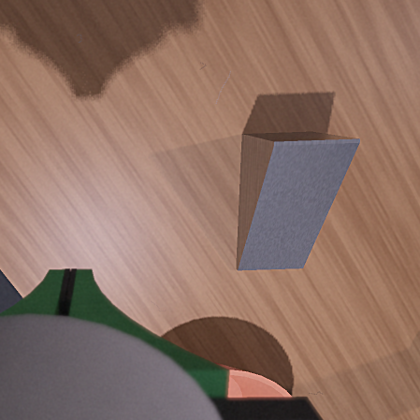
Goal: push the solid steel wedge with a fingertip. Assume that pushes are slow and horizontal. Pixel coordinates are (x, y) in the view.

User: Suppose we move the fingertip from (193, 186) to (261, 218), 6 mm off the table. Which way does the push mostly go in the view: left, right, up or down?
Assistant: right

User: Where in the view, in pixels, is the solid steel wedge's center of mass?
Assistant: (285, 188)

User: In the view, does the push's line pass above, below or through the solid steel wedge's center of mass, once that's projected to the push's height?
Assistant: Below it

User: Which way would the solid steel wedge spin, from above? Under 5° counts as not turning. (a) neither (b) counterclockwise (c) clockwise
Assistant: b
